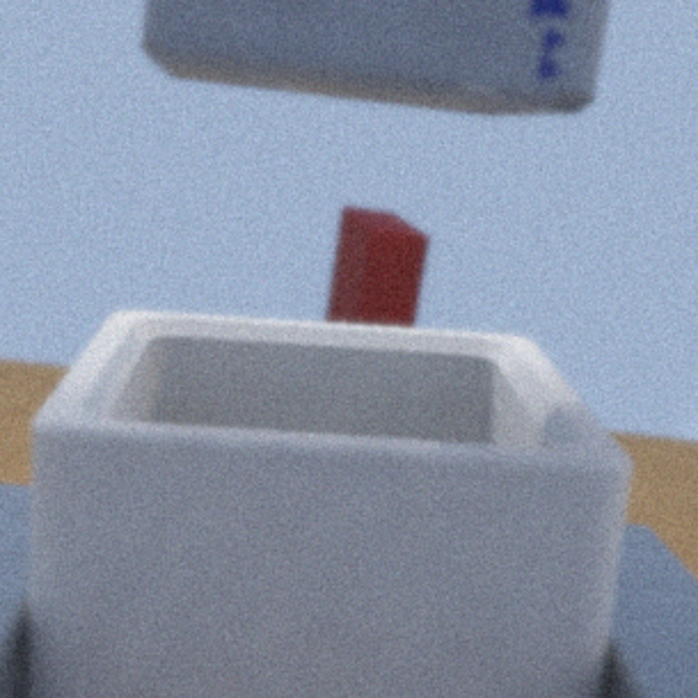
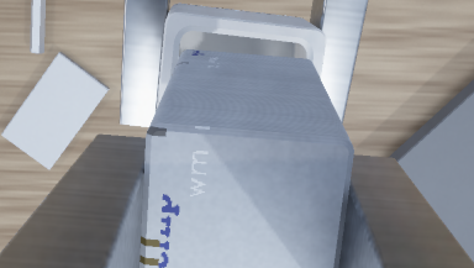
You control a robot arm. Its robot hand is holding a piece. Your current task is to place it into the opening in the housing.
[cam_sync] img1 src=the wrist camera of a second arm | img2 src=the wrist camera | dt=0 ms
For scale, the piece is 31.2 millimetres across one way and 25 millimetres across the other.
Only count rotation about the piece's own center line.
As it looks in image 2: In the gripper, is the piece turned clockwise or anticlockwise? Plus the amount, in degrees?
0.0 degrees
